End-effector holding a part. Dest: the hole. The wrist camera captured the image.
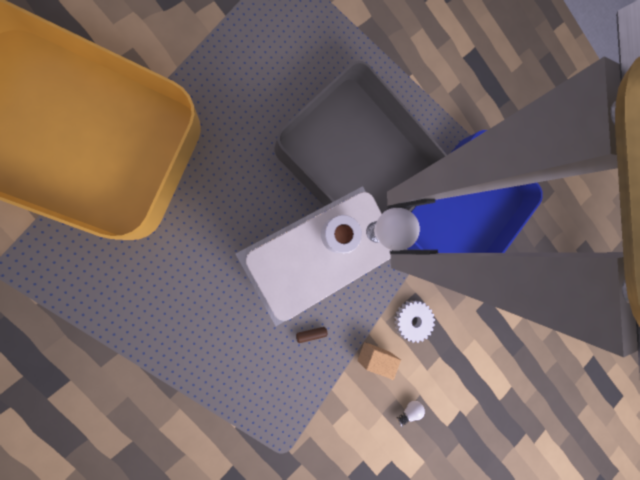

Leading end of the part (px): (375, 231)
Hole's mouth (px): (344, 234)
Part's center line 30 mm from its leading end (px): (402, 228)
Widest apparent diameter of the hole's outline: 20 px
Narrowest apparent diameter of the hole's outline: 19 px
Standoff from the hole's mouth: 40.4 mm
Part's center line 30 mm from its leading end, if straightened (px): (402, 228)
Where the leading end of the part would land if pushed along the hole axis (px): (351, 235)

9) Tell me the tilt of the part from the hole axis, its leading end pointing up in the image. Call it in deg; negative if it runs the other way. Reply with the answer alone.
0

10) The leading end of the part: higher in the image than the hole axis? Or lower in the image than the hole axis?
Lower

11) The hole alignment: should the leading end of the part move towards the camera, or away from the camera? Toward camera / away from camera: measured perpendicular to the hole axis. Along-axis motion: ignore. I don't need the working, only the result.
Towards

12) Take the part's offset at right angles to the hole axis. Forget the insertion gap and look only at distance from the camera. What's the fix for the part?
Move it toward the camera.
